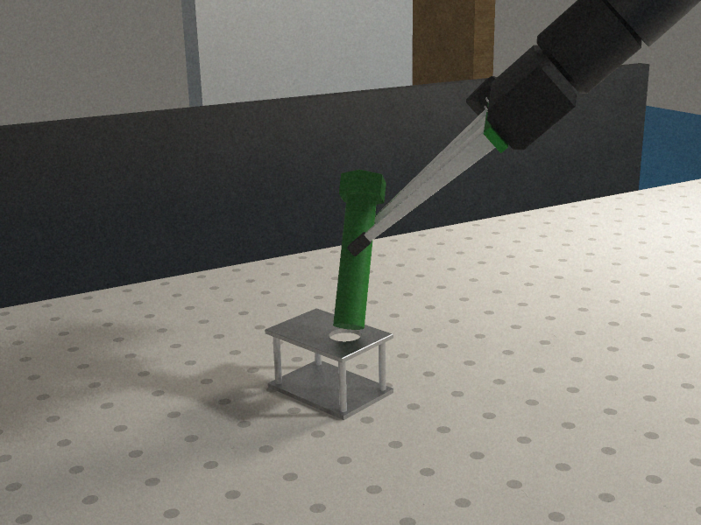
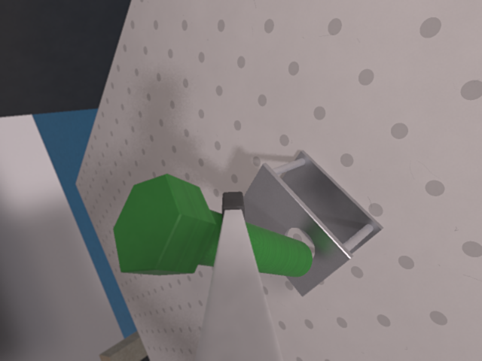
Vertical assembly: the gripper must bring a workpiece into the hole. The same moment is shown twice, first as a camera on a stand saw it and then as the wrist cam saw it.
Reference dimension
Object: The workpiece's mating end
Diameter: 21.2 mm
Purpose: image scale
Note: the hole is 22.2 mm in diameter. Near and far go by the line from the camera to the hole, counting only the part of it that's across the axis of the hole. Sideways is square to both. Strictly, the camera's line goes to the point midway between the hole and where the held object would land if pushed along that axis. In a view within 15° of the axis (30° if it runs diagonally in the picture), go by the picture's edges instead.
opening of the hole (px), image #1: [345, 334]
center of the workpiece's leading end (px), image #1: [348, 326]
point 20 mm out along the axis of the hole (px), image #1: [344, 307]
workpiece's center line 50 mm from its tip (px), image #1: [355, 255]
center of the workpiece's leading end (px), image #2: [295, 258]
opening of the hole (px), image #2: [298, 244]
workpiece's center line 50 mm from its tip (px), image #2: [247, 246]
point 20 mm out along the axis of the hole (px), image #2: [278, 259]
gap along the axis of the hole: 7.9 mm
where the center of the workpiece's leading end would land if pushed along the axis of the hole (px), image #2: [303, 252]
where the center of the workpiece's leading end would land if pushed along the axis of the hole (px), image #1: [348, 337]
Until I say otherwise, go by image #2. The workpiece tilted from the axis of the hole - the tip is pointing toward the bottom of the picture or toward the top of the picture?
down
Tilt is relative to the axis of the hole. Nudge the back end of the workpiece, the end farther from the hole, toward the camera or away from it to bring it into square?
Away from it
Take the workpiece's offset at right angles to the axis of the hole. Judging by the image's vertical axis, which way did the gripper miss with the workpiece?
Down
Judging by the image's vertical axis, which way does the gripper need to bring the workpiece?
Up
